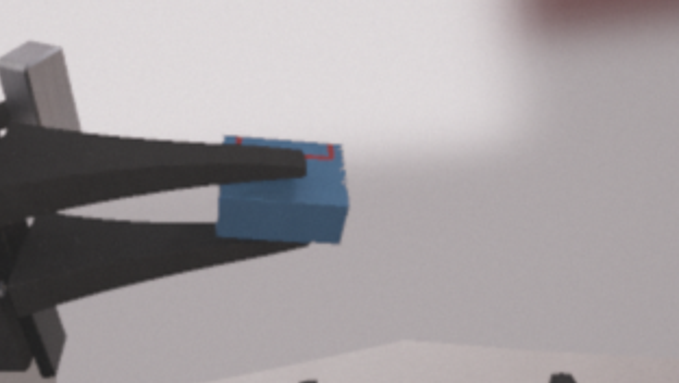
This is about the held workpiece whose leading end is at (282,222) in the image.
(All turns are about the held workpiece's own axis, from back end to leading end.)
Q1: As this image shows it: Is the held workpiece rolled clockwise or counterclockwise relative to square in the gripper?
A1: Clockwise
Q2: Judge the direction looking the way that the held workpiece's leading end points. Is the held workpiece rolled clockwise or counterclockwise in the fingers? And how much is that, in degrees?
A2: Counterclockwise, 12 deg
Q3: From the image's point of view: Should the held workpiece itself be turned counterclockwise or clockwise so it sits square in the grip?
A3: Counterclockwise
